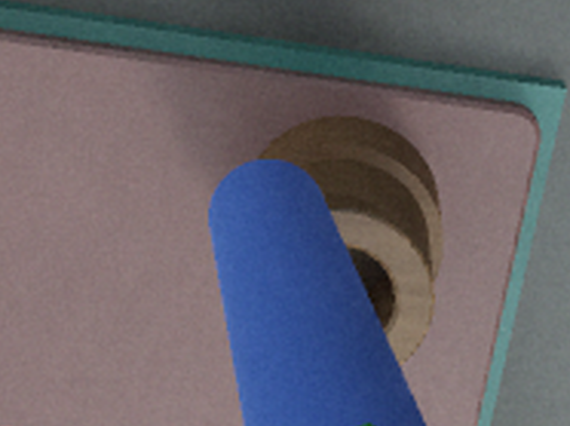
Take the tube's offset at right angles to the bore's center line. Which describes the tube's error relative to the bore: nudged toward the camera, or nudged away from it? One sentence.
It's nudged toward the camera.
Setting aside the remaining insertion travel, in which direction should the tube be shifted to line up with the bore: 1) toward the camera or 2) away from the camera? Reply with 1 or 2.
2
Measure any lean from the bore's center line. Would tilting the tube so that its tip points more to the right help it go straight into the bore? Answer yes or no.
yes
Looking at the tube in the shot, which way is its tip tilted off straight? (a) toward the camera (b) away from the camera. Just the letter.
b
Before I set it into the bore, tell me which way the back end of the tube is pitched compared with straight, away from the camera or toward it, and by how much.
Toward the camera by 6°
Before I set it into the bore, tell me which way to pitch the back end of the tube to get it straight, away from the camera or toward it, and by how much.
Away from the camera by 6°
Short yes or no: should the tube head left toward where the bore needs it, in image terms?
No
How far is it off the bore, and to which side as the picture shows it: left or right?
10 mm to the left
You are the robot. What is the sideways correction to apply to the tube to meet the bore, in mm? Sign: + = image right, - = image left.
+10 mm
